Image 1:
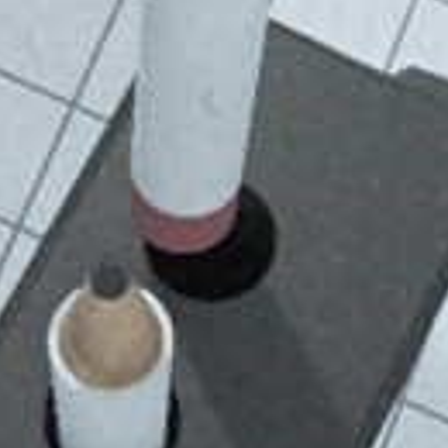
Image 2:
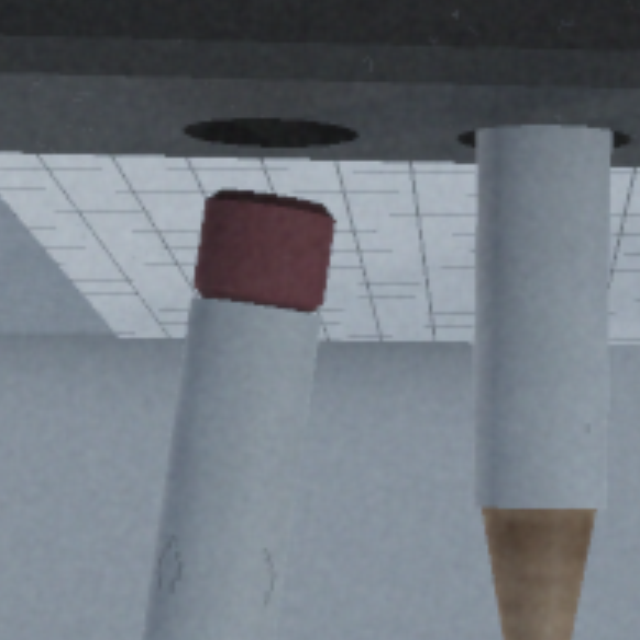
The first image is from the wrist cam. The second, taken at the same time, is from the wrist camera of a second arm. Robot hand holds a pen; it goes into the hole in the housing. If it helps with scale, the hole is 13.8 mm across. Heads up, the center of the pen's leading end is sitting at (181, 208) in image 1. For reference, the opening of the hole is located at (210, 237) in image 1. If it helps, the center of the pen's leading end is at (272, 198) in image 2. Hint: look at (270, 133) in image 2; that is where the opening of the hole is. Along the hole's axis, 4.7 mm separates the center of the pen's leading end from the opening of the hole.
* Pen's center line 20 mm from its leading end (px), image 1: (193, 108)
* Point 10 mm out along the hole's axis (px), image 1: (214, 204)
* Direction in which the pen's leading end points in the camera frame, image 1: [-0.07, 0.40, 0.91]
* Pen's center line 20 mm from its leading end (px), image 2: (236, 444)
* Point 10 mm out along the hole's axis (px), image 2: (268, 260)
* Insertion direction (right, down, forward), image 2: [0.02, -1.00, 0.03]
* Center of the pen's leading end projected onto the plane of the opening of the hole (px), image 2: (273, 140)
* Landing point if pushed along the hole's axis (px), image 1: (180, 224)

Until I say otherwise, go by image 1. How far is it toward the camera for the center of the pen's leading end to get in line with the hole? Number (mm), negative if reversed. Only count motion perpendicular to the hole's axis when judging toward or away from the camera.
1.1

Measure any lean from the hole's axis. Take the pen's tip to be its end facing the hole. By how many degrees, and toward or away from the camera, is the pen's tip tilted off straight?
7.6 degrees, toward the camera.

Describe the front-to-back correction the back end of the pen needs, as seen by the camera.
Leaning toward the camera

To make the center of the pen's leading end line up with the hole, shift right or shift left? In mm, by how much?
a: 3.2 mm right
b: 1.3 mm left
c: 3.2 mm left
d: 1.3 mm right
a

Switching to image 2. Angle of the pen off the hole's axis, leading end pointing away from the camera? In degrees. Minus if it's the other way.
-2.5

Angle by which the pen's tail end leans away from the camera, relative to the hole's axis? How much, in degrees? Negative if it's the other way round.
2.5

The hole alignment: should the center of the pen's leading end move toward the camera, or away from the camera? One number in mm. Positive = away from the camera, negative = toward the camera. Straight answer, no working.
-3.4

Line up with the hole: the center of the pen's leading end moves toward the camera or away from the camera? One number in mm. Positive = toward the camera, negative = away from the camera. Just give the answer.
3.4

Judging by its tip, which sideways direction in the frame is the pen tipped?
Right

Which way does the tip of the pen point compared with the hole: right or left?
Right

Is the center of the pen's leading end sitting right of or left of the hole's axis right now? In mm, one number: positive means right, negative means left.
0.2
